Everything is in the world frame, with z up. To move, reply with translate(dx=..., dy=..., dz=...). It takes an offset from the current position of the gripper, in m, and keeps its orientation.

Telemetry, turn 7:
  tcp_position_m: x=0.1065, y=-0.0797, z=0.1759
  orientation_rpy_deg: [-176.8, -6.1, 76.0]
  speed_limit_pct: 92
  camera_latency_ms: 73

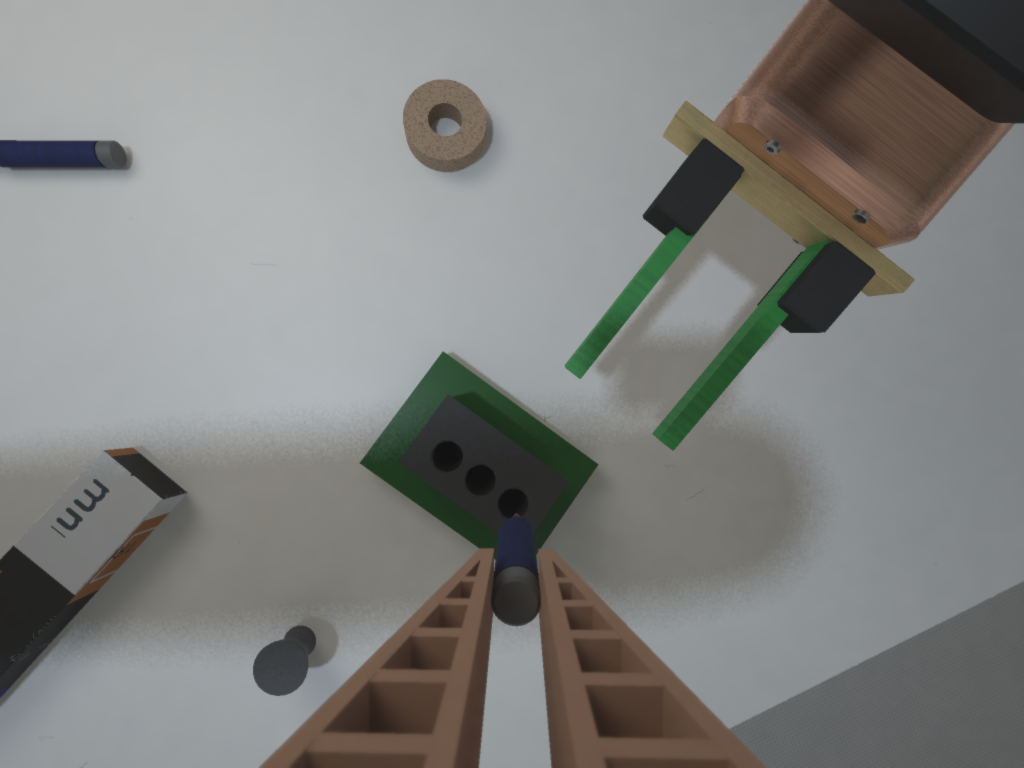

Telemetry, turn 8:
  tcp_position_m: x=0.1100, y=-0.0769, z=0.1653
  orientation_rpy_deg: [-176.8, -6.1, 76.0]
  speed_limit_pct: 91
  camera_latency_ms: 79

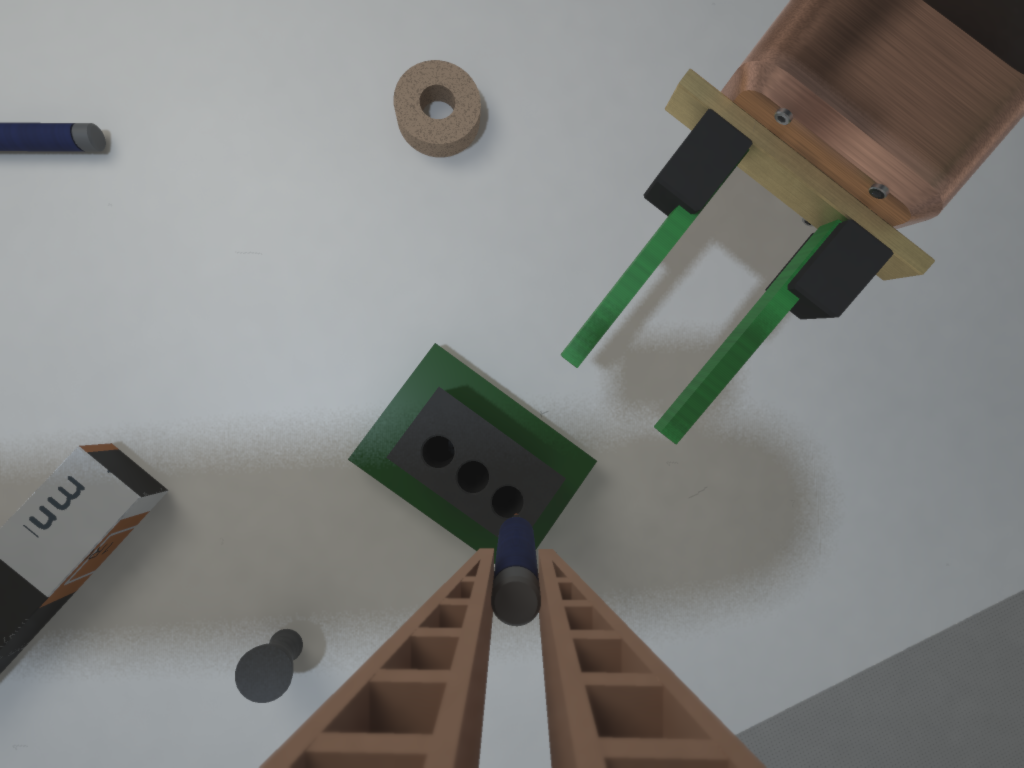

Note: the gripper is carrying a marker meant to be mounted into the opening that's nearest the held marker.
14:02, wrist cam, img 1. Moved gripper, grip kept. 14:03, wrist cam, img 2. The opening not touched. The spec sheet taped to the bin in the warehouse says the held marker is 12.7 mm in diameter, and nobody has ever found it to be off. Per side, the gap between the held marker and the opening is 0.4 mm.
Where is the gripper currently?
x=0.1100, y=-0.0769, z=0.1653
